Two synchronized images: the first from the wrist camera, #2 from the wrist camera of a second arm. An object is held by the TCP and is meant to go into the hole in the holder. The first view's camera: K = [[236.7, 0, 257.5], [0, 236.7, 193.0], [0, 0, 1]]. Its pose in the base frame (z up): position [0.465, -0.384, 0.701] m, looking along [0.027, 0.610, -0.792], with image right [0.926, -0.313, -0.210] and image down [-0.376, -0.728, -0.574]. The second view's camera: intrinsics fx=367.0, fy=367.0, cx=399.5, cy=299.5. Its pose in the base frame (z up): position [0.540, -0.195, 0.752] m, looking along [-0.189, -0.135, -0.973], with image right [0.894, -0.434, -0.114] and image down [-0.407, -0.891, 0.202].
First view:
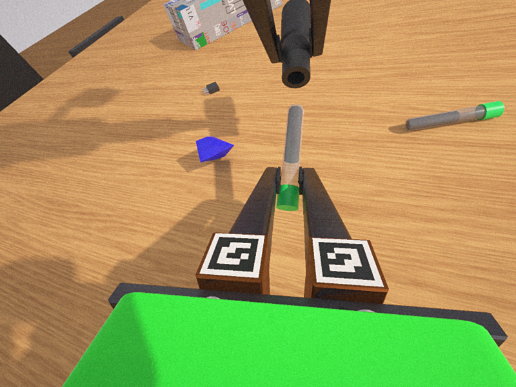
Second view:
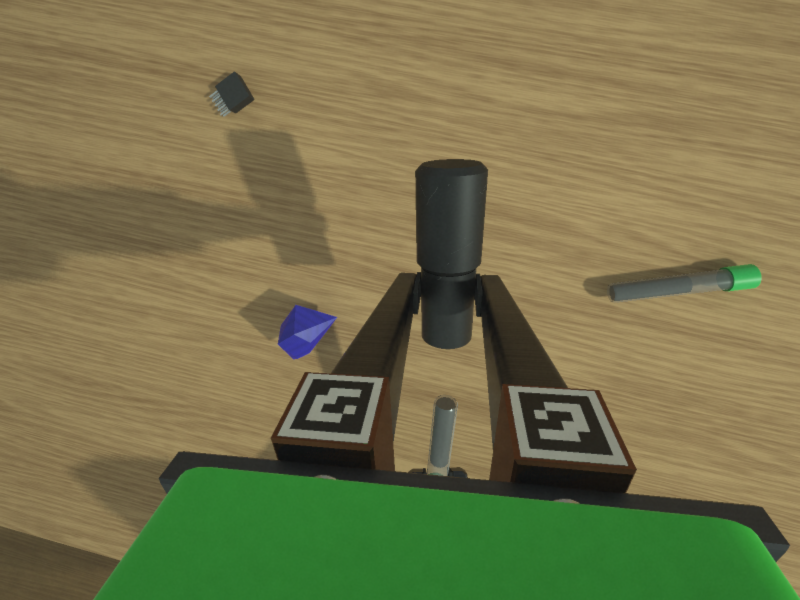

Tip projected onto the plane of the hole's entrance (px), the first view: (296, 70)
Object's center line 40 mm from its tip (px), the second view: (438, 465)
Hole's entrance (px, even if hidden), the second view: (446, 334)
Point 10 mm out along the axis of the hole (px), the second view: (445, 354)
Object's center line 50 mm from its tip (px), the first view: (289, 183)
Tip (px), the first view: (295, 108)
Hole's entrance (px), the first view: (295, 78)
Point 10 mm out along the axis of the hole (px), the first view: (295, 89)
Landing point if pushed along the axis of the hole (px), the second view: (448, 343)
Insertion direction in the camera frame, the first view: [0.05, -0.95, 0.31]
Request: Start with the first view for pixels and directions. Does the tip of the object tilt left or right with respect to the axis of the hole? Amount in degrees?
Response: Right, 4°
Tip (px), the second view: (446, 402)
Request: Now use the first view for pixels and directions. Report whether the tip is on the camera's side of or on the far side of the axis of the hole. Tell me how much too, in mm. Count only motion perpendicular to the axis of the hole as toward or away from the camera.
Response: Camera's side, 6.2 mm
